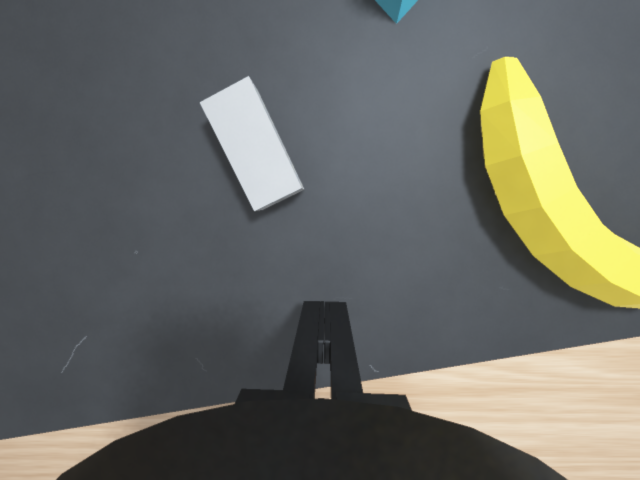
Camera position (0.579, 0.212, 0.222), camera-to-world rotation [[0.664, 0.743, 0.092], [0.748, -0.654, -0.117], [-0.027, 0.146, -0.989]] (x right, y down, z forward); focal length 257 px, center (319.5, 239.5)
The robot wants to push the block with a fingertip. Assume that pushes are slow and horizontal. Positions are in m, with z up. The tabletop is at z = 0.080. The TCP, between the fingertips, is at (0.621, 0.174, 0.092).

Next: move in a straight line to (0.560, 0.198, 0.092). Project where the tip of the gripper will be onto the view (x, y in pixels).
(279, 192)

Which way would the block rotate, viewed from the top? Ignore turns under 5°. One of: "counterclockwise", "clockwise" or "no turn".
no turn

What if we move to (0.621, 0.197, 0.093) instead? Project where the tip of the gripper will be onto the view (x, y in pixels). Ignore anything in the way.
(358, 282)

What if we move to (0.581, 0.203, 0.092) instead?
(315, 216)
